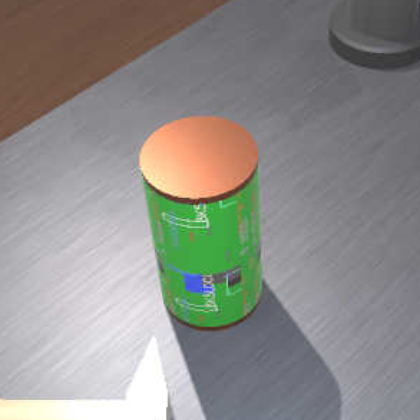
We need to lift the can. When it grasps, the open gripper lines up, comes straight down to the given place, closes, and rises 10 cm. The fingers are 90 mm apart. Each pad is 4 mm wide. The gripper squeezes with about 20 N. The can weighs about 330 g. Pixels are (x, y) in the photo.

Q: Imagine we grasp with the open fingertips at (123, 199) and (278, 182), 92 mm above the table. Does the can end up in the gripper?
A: Yes
